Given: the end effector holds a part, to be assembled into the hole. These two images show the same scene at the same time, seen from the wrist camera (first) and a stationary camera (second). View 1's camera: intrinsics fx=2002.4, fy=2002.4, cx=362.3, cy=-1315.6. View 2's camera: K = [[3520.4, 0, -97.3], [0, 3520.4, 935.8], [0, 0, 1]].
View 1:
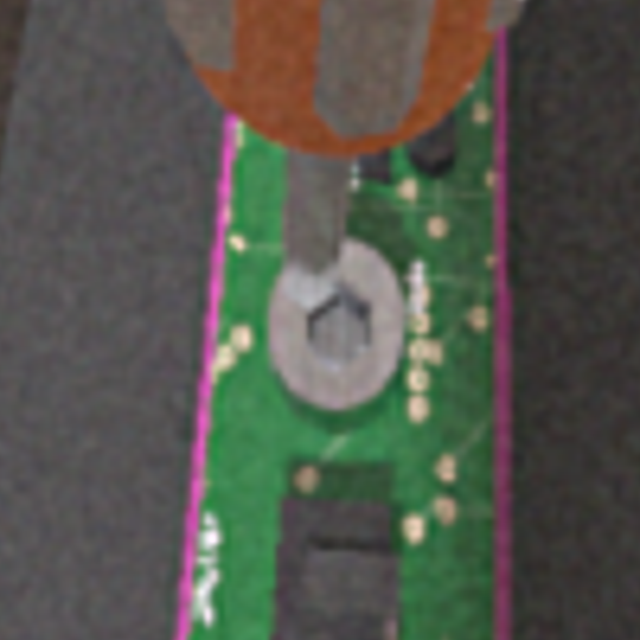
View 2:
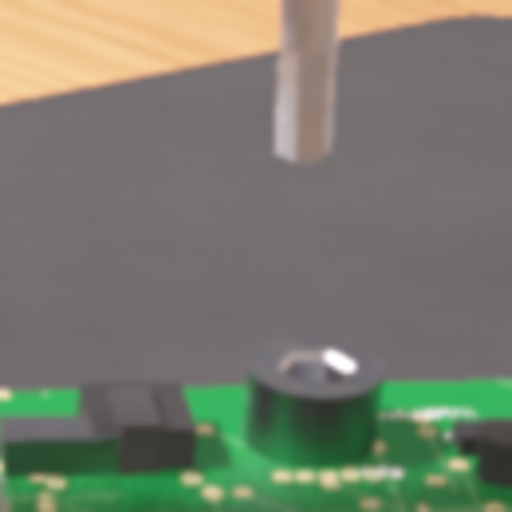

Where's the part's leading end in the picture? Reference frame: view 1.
(309, 274)
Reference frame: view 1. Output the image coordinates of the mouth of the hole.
(336, 320)
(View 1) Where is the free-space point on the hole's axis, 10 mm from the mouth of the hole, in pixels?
(334, 278)
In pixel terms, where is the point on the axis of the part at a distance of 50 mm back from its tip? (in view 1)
(329, 44)
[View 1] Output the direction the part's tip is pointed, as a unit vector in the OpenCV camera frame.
[-0.04, 0.79, 0.61]
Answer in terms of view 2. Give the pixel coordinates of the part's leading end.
(302, 153)
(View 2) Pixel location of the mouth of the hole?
(316, 366)
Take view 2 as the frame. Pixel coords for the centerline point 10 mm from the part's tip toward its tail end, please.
(308, 42)
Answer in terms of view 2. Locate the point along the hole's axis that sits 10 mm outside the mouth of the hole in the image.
(326, 260)
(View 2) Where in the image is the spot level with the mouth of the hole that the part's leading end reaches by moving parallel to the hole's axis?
(283, 359)
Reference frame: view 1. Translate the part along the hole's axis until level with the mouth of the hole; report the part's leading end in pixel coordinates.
(315, 356)
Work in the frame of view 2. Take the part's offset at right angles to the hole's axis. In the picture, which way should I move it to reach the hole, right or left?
right
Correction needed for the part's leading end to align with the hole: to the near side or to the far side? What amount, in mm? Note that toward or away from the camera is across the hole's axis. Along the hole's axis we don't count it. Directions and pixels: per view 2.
Near side, 1.0 mm
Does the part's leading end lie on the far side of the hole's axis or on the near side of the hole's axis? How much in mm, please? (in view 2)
Far side, 1.0 mm
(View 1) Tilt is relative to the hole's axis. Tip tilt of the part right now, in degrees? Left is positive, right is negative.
+3°
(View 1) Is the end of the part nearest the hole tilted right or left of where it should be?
left
